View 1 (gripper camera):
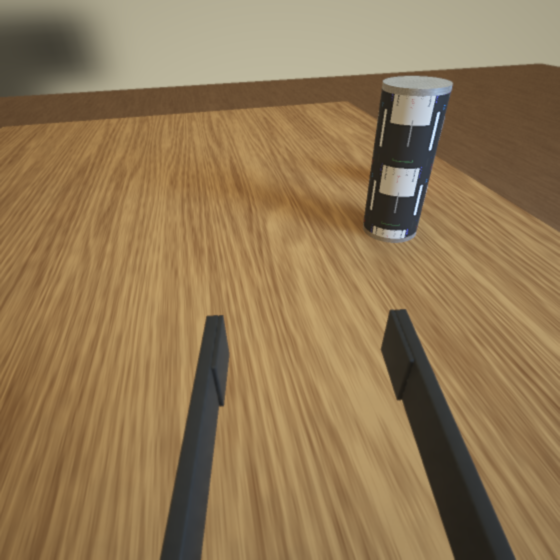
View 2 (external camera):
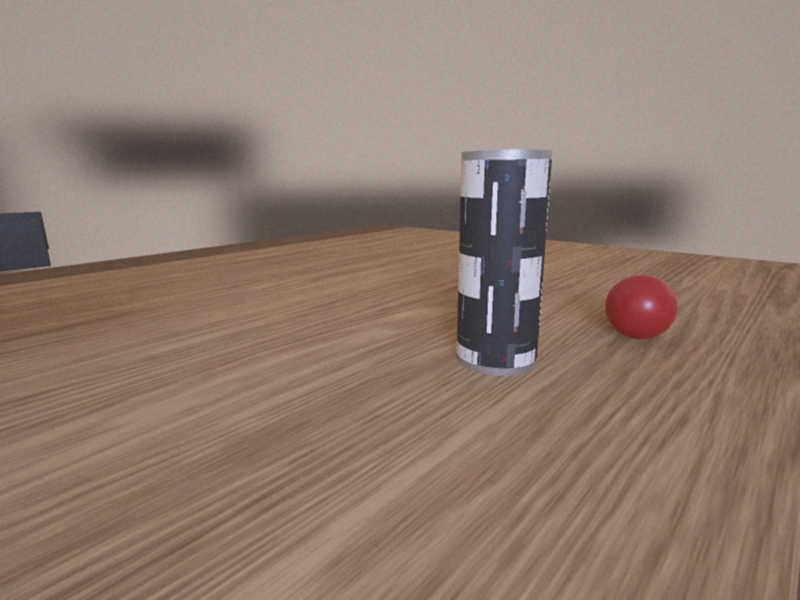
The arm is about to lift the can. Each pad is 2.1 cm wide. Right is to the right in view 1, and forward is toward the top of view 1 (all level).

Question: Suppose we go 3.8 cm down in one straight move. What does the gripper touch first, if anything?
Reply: Nothing
